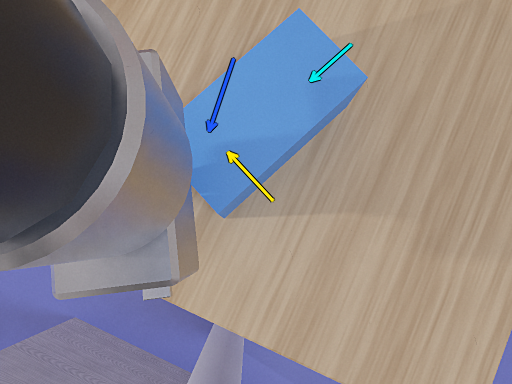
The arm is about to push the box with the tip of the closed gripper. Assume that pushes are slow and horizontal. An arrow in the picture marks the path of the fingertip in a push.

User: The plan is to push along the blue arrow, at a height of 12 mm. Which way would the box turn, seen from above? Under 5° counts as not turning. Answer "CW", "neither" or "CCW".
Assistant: CCW
